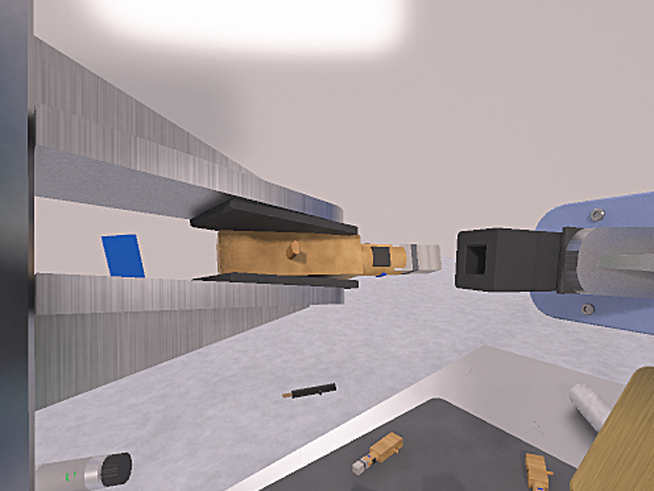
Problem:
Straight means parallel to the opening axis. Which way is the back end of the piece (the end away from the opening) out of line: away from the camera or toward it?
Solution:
Toward it
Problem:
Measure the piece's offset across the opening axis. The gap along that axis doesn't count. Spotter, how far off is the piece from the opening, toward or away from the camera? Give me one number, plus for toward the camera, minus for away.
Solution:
-6.7 mm
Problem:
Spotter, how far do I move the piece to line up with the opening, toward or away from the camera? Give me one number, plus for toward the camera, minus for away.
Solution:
+6.7 mm
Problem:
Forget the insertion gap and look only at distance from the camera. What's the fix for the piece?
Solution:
Move it toward the camera.
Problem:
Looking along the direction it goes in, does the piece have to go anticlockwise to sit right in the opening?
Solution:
No
